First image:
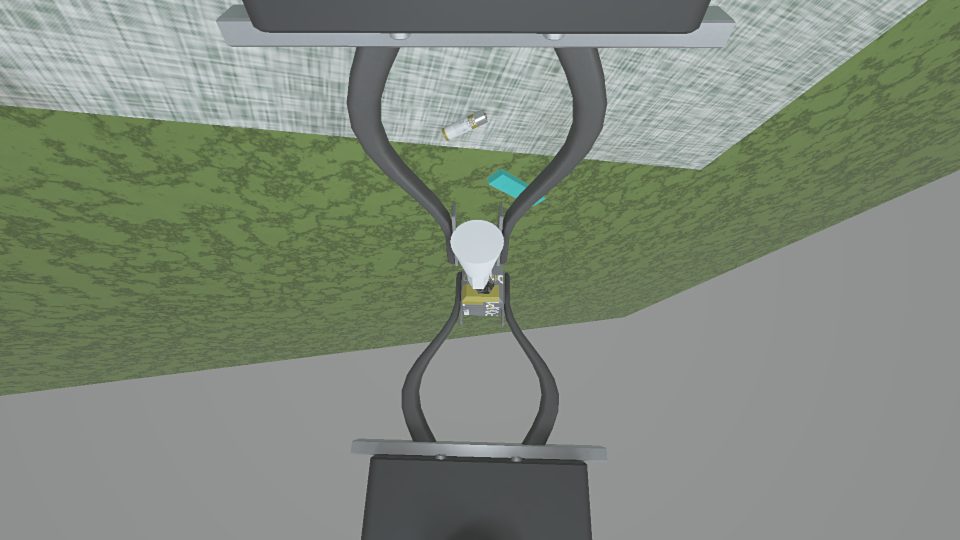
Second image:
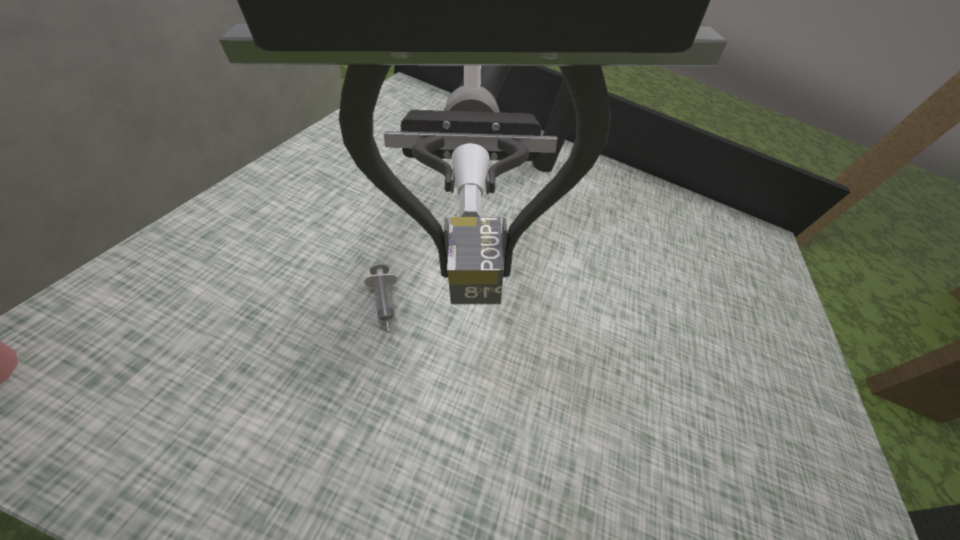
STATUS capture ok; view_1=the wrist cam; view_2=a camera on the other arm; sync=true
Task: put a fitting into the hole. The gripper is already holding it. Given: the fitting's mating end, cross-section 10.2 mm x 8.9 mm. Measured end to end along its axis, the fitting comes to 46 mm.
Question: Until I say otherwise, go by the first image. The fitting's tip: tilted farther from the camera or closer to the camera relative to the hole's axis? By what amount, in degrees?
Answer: 0°
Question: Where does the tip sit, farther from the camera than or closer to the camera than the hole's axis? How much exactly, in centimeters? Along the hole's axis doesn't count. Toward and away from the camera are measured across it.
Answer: 0.0 cm
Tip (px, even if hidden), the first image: (478, 280)
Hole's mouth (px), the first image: (483, 284)
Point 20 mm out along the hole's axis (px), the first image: (484, 270)
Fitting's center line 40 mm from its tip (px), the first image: (477, 248)
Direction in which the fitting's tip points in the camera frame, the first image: [0.00, 0.35, 0.94]
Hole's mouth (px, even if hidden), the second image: (476, 228)
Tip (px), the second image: (470, 218)
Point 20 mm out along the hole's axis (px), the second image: (476, 199)
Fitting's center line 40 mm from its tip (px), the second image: (470, 166)
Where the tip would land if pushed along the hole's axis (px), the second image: (470, 228)
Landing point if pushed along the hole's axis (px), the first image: (478, 284)
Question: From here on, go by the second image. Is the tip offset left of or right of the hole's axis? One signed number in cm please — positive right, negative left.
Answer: -0.3
